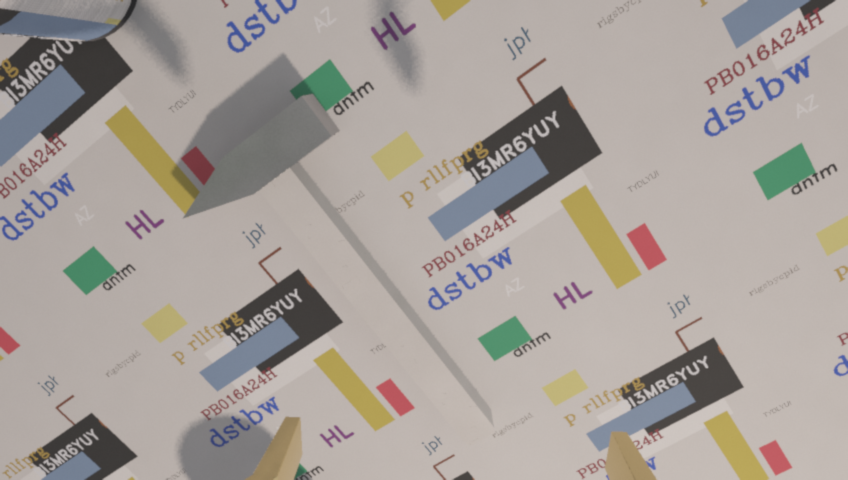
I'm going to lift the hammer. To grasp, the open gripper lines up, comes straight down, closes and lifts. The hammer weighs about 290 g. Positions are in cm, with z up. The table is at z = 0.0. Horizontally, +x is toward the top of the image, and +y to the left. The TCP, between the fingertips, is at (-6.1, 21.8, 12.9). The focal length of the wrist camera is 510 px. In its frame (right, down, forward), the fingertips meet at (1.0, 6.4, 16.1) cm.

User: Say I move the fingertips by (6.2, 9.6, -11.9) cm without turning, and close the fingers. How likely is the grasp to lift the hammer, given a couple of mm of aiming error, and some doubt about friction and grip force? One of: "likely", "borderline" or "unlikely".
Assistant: borderline
